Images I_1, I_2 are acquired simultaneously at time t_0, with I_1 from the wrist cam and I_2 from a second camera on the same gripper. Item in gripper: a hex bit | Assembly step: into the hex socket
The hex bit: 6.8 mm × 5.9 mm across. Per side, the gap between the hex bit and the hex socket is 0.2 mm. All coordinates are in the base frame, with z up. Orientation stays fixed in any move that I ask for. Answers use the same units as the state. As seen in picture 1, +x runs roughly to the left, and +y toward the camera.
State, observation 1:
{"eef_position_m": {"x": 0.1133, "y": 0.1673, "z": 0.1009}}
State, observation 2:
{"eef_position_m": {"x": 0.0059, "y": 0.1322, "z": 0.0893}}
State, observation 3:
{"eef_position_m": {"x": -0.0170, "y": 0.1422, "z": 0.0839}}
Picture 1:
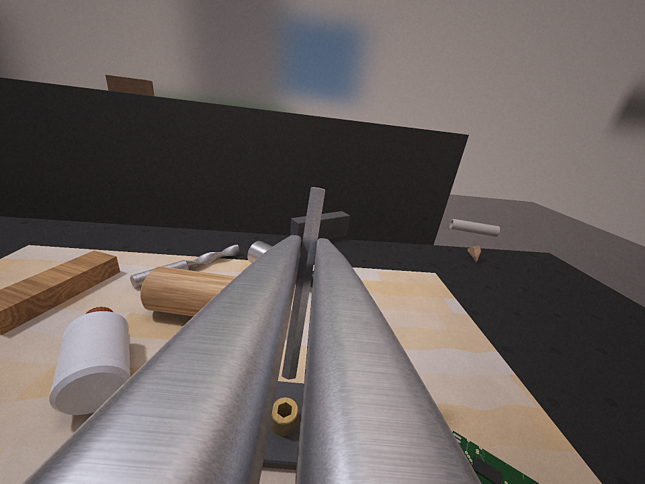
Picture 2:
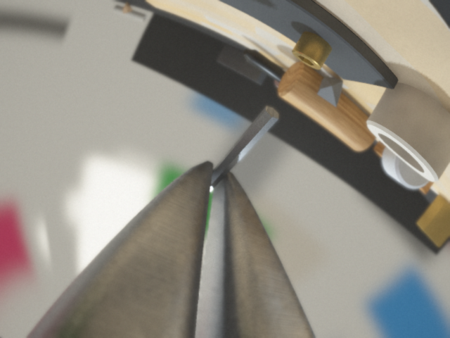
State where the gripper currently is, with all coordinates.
{"x": -0.0170, "y": 0.1422, "z": 0.0839}
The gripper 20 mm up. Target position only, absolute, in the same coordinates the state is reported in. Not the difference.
{"x": -0.0170, "y": 0.1422, "z": 0.1039}
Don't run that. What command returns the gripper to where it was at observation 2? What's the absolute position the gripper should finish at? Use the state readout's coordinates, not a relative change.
{"x": 0.0059, "y": 0.1322, "z": 0.0893}
